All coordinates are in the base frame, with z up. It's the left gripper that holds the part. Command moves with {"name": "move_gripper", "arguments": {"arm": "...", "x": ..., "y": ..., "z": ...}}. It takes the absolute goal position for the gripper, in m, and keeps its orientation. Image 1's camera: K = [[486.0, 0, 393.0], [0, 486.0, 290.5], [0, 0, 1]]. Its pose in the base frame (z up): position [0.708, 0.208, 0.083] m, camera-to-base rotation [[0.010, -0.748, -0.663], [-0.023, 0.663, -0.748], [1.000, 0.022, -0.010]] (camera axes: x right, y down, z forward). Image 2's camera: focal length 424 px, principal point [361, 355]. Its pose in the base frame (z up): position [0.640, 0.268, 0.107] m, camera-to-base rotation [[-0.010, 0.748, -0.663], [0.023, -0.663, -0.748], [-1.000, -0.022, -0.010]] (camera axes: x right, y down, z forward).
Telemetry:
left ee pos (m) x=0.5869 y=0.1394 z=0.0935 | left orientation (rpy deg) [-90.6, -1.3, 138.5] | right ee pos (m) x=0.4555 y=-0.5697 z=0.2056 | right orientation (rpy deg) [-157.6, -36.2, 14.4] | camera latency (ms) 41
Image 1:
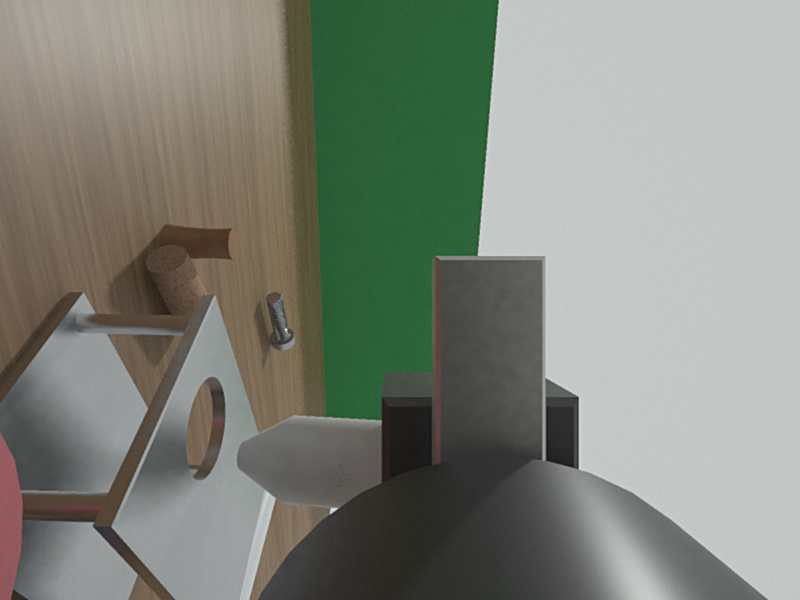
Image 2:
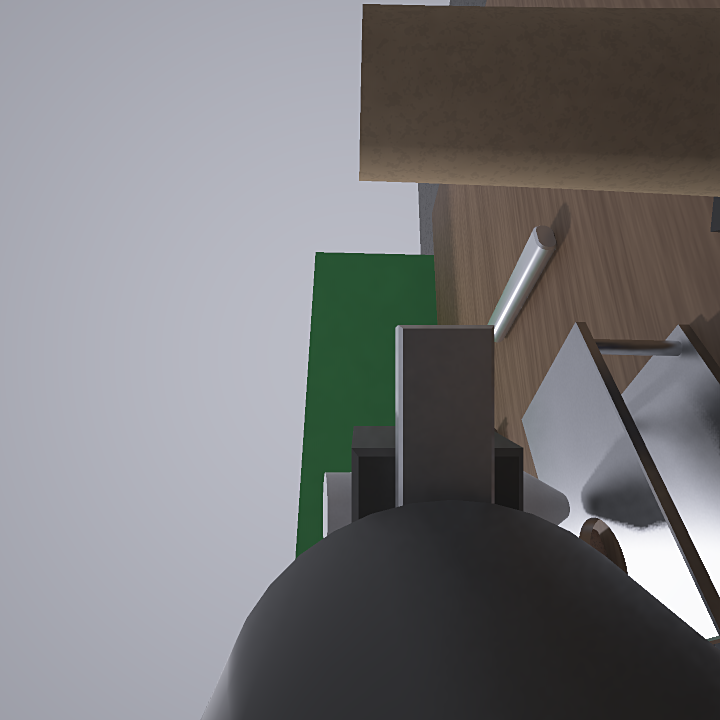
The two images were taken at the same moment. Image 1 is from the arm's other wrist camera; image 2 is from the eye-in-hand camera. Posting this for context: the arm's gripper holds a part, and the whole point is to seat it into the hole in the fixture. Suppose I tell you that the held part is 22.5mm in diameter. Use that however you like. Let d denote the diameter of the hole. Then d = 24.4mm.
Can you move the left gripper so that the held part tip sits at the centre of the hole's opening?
{"name": "move_gripper", "arguments": {"arm": "left", "x": 0.6047, "y": 0.1423, "z": 0.0890}}
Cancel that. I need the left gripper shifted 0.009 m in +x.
{"name": "move_gripper", "arguments": {"arm": "left", "x": 0.5959, "y": 0.1394, "z": 0.0935}}
